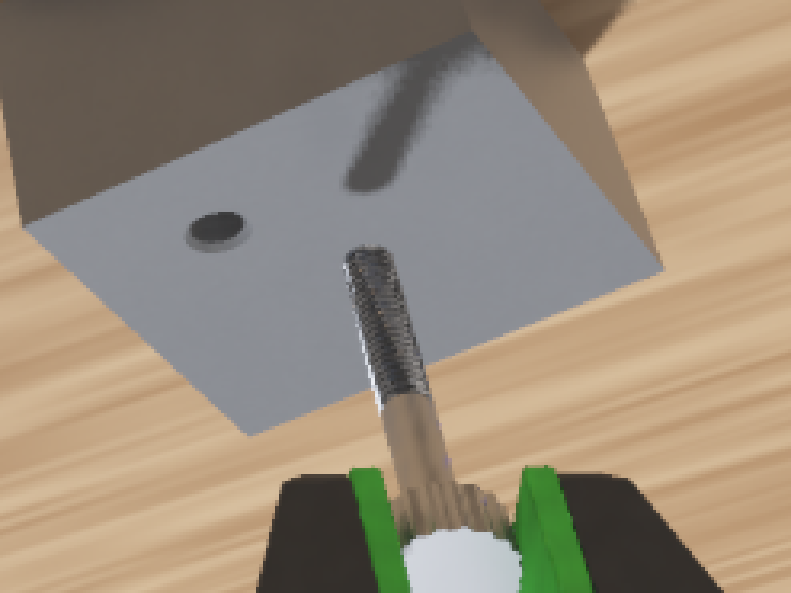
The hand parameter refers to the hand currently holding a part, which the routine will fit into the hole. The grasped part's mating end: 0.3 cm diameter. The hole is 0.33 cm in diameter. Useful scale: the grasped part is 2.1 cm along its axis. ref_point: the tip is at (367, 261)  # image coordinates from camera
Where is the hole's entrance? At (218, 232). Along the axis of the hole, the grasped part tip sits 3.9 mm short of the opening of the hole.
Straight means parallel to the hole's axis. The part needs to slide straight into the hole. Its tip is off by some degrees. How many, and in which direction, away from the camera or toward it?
11 degrees, away from the camera.
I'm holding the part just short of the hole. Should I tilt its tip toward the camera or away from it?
Toward the camera.
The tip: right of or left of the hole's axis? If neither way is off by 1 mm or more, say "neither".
Right
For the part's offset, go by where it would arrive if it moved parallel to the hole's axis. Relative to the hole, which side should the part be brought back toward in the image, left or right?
Left
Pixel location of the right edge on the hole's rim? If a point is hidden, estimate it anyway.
(245, 226)
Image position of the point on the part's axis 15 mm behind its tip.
(426, 482)
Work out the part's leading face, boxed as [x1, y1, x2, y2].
[341, 242, 394, 280]
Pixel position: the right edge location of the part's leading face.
(393, 256)
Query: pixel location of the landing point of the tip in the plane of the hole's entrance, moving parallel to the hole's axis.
(351, 203)
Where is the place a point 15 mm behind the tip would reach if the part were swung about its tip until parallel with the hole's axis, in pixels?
(439, 513)
